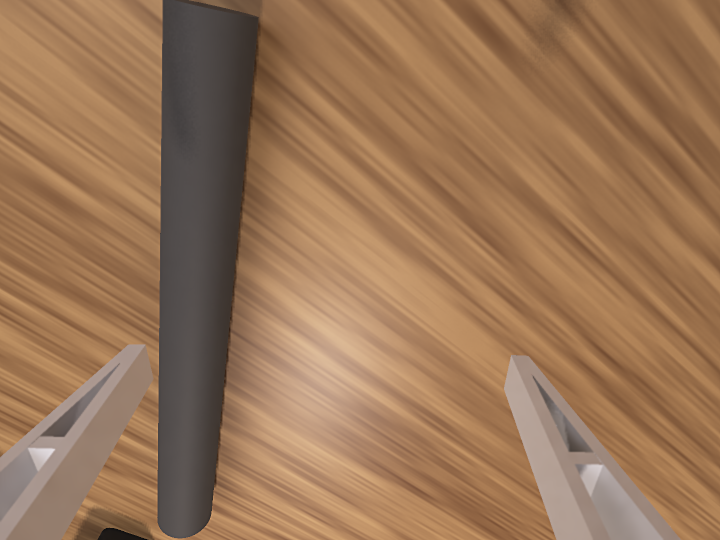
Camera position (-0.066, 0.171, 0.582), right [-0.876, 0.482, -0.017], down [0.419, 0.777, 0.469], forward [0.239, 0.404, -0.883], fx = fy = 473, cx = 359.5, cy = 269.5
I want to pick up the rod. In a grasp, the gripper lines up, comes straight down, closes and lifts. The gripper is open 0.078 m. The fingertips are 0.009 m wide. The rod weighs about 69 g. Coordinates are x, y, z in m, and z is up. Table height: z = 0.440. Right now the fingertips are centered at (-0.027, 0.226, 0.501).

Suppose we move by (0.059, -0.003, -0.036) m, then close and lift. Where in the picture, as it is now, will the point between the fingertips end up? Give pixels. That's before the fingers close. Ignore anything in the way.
(171, 355)

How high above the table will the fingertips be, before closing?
0.025 m

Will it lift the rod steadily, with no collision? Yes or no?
No

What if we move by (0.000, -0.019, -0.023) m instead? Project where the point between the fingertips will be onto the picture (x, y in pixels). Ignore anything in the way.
(296, 253)

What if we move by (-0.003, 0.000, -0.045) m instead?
(349, 266)
